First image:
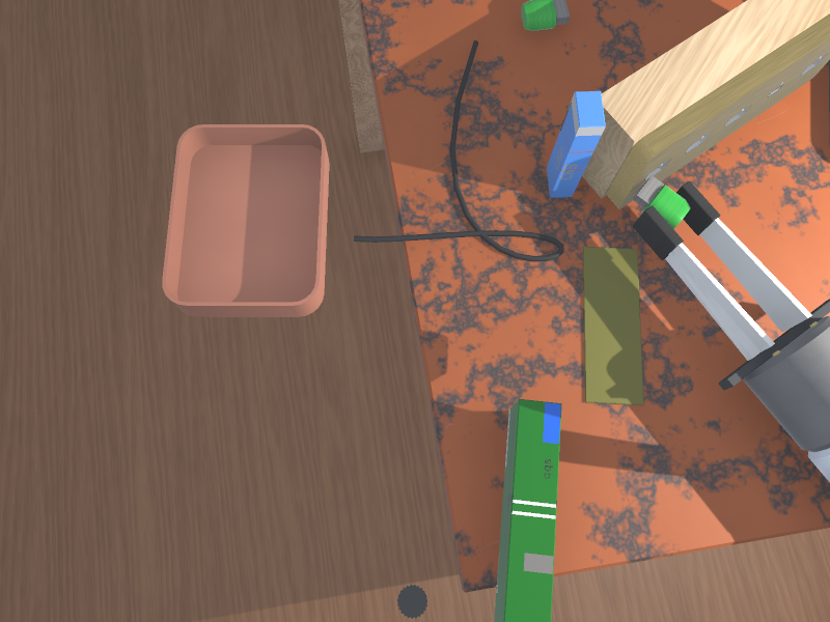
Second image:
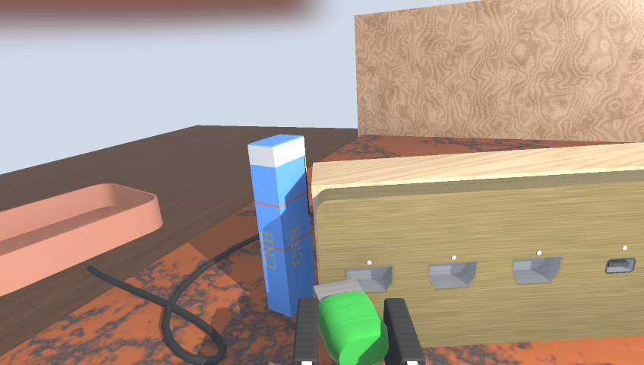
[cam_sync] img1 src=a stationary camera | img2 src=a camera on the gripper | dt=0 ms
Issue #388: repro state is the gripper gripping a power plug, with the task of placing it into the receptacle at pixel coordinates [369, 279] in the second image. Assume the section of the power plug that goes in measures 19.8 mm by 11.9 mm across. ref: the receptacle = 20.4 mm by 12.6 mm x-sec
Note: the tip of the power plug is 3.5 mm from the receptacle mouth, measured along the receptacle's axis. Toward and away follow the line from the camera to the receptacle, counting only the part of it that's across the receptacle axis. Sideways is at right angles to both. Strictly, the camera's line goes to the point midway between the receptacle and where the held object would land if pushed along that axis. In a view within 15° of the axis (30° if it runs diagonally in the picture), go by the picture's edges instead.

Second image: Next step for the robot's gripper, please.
Tilt the power plug's tail end 16° left and 6° toward the camera, pivoting on its leading end. Turn it 4° counterclockwise, as seen from its tail end. Shift the power plug 16.4 mm right and 2.0 mm toward the camera. Then slide it straight in.
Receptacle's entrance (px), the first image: (656, 170)
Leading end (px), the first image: (640, 188)
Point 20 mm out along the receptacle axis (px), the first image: (675, 192)
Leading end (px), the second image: (334, 293)
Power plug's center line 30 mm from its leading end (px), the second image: (359, 343)
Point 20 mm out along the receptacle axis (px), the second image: (376, 308)
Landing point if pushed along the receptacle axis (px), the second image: (334, 288)
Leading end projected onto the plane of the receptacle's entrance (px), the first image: (637, 185)
